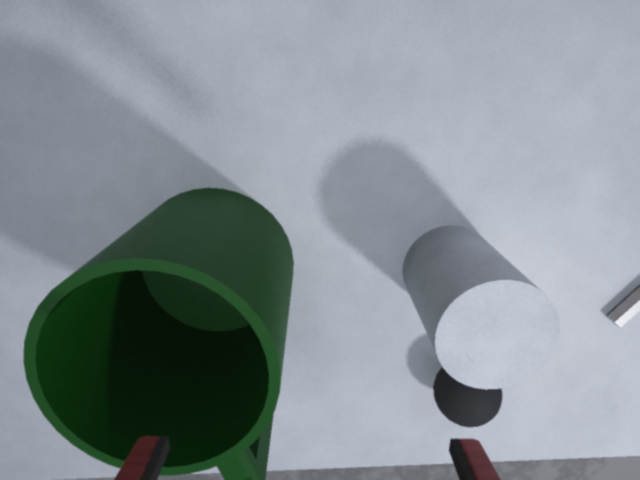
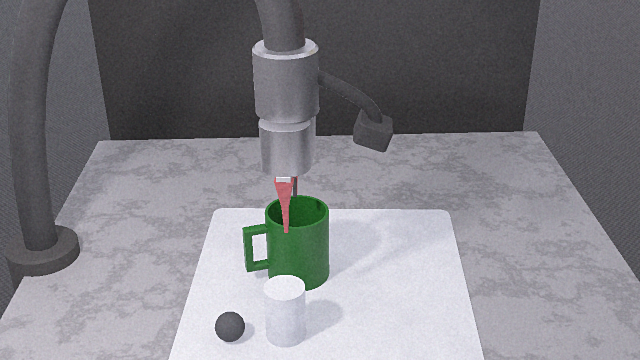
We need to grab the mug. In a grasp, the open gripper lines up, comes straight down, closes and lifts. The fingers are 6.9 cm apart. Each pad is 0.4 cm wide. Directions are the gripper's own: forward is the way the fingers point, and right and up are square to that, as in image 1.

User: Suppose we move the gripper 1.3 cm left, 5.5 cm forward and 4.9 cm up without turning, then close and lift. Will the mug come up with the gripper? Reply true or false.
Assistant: false
